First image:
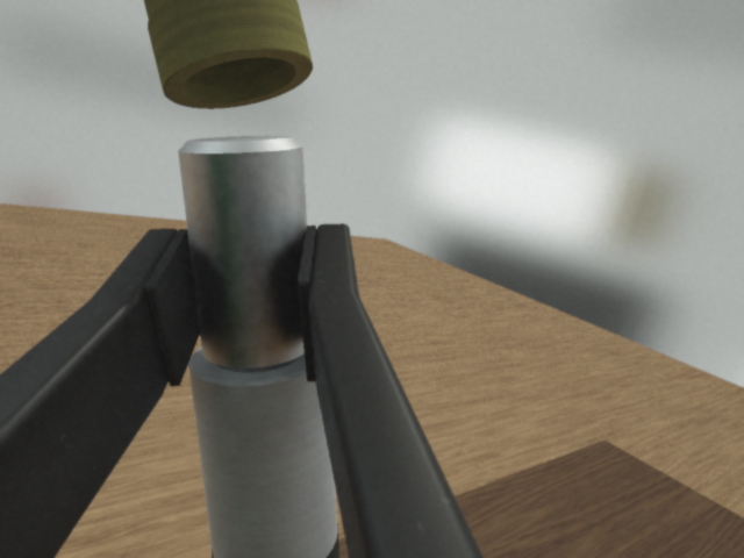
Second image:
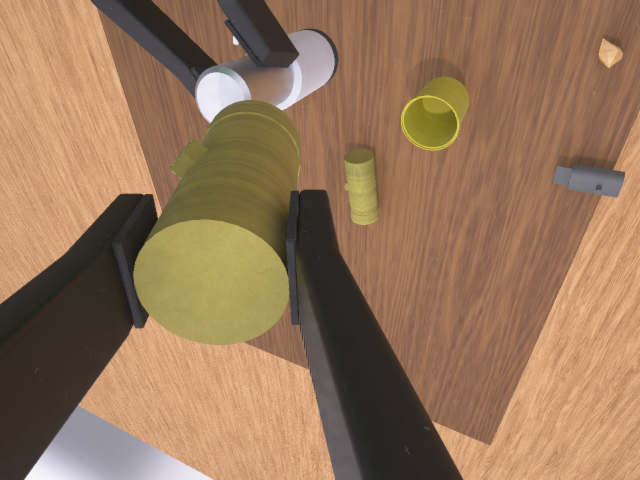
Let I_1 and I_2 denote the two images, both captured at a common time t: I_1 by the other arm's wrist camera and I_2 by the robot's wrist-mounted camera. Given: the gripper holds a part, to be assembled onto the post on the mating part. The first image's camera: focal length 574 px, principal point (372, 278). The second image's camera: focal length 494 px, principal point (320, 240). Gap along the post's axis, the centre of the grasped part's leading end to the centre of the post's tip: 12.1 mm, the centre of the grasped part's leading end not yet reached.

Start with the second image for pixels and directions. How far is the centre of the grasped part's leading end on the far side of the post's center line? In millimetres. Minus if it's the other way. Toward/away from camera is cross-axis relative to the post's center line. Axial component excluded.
-10.3

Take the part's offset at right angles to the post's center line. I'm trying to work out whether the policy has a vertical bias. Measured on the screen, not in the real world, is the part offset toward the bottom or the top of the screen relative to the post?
Bottom

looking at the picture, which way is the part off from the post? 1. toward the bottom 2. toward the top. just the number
1

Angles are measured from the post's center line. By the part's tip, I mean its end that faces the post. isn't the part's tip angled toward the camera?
no

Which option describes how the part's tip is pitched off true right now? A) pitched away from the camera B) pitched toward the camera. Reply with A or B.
A
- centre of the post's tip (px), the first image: (240, 138)
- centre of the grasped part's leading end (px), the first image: (240, 82)
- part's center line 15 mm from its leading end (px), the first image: (225, 21)
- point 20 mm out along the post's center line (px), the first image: (231, 35)
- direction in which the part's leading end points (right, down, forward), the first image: [0.23, 0.97, 0.02]
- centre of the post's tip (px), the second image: (220, 100)
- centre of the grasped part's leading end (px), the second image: (254, 147)
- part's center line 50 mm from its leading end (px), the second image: (236, 207)
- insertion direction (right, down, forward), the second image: [0.33, -0.46, 0.83]
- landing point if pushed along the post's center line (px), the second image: (267, 138)
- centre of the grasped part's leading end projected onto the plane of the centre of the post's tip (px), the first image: (244, 133)

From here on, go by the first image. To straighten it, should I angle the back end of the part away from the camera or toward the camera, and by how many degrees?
Toward the camera, 18 degrees

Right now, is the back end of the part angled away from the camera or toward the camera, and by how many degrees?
Away from the camera, 18 degrees
